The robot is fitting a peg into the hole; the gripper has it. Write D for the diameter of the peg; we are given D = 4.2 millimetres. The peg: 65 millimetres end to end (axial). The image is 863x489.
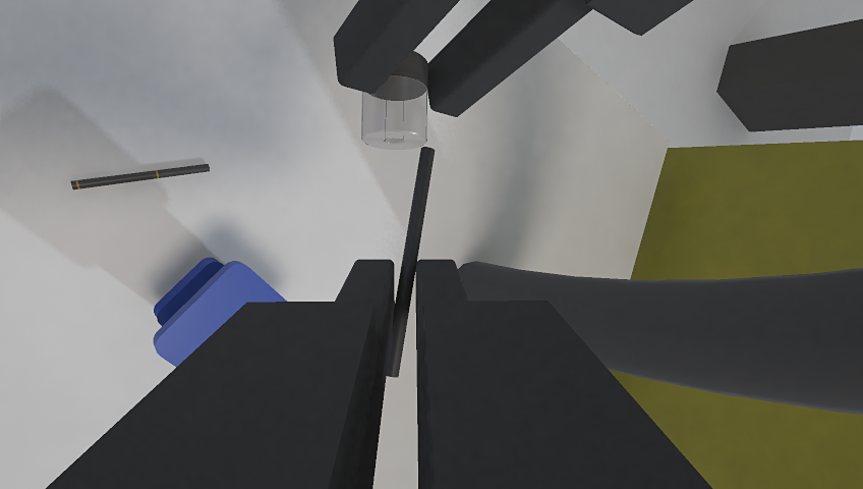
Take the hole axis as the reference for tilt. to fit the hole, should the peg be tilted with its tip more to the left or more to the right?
left
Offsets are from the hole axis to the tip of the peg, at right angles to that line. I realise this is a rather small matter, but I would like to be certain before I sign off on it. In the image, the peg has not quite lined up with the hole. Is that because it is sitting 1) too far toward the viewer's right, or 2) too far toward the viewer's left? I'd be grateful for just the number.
1
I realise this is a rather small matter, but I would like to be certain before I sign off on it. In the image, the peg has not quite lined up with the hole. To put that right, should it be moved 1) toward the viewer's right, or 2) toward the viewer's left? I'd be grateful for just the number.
2
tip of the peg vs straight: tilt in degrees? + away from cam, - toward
+6°
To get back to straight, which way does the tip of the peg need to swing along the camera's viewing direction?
Toward the camera
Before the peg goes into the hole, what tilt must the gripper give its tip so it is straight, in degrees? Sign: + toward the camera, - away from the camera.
+6°
